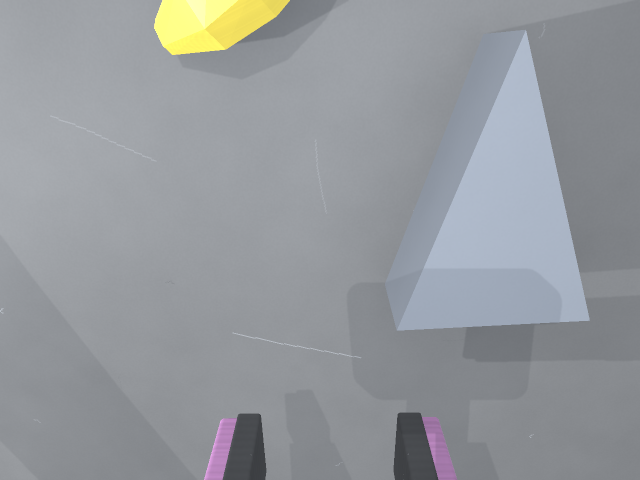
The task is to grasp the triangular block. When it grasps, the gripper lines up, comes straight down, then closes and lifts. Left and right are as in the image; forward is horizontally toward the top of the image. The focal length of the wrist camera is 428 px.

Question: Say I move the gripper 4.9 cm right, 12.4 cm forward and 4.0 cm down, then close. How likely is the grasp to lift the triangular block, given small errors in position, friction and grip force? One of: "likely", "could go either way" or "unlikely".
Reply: likely

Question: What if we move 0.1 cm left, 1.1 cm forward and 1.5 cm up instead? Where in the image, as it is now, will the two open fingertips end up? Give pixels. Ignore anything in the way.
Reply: [250, 462] and [402, 461]

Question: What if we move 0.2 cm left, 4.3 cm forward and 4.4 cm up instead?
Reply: [207, 479] and [438, 478]

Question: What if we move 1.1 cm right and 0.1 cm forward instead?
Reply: [300, 441] and [432, 440]

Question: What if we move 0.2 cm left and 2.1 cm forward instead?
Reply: [252, 390] and [392, 389]

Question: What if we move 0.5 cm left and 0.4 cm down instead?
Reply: [250, 431] and [377, 431]
